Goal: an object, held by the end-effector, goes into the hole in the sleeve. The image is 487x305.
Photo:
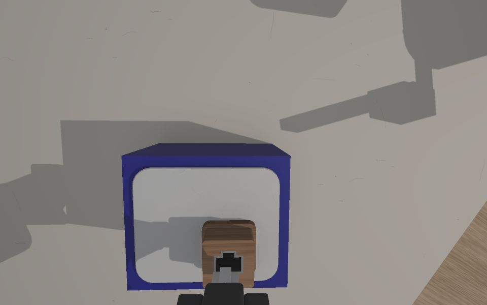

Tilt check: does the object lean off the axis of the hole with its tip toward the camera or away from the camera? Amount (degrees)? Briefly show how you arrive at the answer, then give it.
If it were straight, the object would be seen about 30° from end-on
It's seen about 30° from end-on
Its rear end leans 30 - 30 = 0°
Answer: 0°
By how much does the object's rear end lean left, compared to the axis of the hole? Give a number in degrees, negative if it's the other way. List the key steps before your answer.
Tip at (225, 278)
10 mm back along its center line: (224, 291)
If it were straight, that would be at (225, 291)
The difference has a component of 0.3 px left
At about 2.36 px/mm, that's 0.3 / 2.36 = 0.1 mm
Its rear end leans asin(0.1 / 10) = 1° that way, so its tip points right
Answer: +1
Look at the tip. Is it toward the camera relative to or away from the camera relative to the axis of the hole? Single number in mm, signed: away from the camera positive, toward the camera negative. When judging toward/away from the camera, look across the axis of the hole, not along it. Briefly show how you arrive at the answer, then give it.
Tip at (225, 278), hole at (228, 264)
Gap along the axis ≈ 7.3 mm
Pushed straight in, it lands at (226, 269)
Its miss has a component of 5.4 px away from the camera
Scale that way ≈ 1.96 px/mm
Offset = 5.4 / 1.96 = 2.8 mm
Answer: +2.8
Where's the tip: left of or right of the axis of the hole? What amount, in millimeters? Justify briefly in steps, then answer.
Tip at (225, 278), hole at (228, 264)
Gap along the axis ≈ 7.3 mm
Pushed straight in, it lands at (226, 269)
Its miss has a component of 2.0 px left
Scale that way ≈ 2.07 px/mm
Offset = 2.0 / 2.07 = 1.0 mm
Answer: left, 1.0 mm
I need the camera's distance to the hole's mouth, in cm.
15.0 cm
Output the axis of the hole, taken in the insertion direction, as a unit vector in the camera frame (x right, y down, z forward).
[-0.05, -0.11, 0.99]
